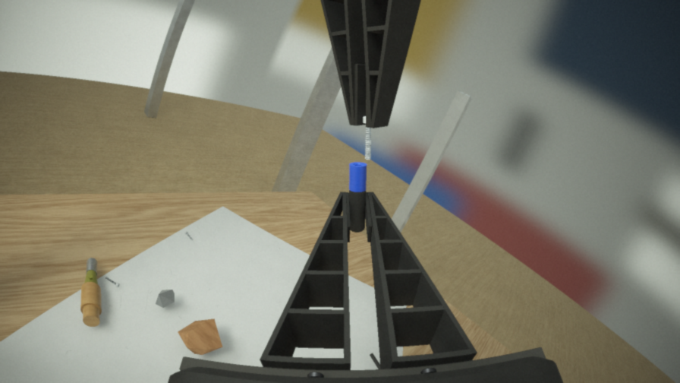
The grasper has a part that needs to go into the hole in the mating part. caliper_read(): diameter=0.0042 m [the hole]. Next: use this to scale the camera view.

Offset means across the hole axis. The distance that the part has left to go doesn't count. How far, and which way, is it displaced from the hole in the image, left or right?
5.1 mm right

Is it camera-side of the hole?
Yes.

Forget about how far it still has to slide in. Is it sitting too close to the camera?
Yes
